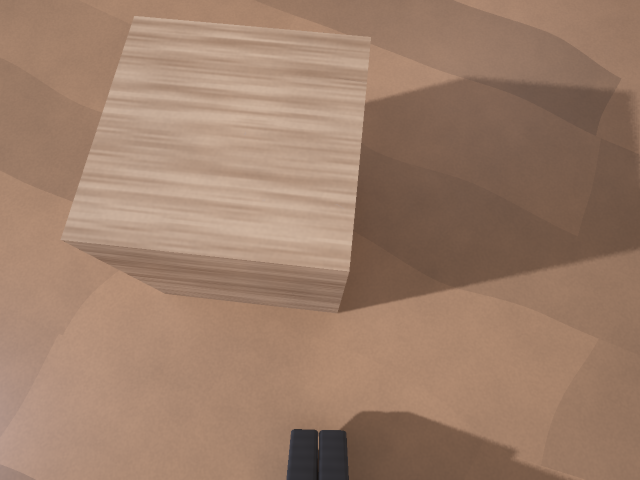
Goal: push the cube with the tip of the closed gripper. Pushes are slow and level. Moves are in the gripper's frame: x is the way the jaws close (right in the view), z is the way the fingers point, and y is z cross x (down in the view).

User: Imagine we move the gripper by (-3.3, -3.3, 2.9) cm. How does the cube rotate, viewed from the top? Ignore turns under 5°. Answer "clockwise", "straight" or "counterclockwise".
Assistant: clockwise
